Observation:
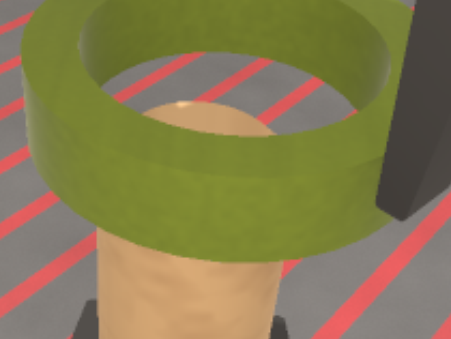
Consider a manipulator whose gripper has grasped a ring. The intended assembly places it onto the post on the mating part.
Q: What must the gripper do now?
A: Shift the ring 3.0 mm toward the camera. Then slide it straight on.
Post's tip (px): [198, 146]
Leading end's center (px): [224, 127]

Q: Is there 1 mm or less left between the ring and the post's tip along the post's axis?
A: Yes
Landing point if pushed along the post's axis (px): [224, 129]
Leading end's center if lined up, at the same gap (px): [199, 145]
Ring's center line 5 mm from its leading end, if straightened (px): [229, 79]
